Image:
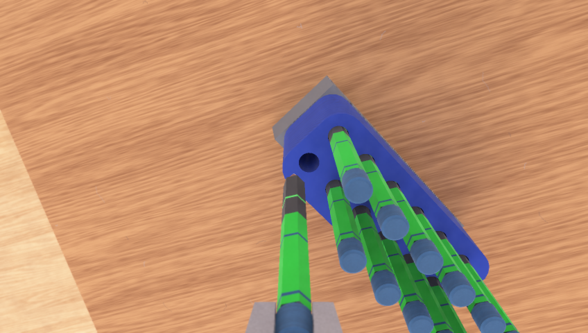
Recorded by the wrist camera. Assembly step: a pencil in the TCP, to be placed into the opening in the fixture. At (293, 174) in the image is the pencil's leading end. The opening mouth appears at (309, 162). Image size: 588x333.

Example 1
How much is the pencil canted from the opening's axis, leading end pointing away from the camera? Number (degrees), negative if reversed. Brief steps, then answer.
If it were straight, the pencil would be seen about 20° from end-on
It's seen about 23° from end-on
Its tail end leans 23 - 20 = 3° away from the camera, so its leading end points toward the camera
Answer: -3
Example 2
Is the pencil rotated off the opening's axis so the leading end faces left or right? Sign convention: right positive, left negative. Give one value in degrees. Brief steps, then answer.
Leading end at (293, 174)
50 mm back along its center line: (293, 222)
If it were straight, that would be at (294, 218)
The difference has a component of 0.9 px left
At about 2.52 px/mm, that's 0.9 / 2.52 = 0.4 mm
Its tail end leans asin(0.4 / 50) = 0° that way
Answer: 0
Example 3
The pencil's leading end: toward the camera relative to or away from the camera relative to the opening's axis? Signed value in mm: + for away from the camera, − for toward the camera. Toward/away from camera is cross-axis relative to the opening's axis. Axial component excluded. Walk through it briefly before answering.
Leading end at (293, 174), opening at (309, 162)
Gap along the axis ≈ 11.3 mm
Pushed straight in, it lands at (293, 167)
Its miss has a component of 3.4 px away from the camera
Scale that way ≈ 1.8 px/mm
Offset = 3.4 / 1.8 = 1.9 mm
Answer: 1.9
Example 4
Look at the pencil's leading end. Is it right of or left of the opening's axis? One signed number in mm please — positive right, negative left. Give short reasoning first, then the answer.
Leading end at (293, 174), opening at (309, 162)
Gap along the axis ≈ 11.3 mm
Pushed straight in, it lands at (293, 167)
Its miss has a component of 15.4 px left
Scale that way ≈ 1.91 px/mm
Offset = 15.4 / 1.91 = 8.1 mm
Answer: -8.1
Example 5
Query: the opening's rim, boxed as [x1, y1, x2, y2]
[298, 152, 319, 172]
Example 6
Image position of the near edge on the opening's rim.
(308, 152)
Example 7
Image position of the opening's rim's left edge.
(298, 163)
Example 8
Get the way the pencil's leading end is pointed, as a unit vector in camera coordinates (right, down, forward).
[0.00, -0.37, 0.93]
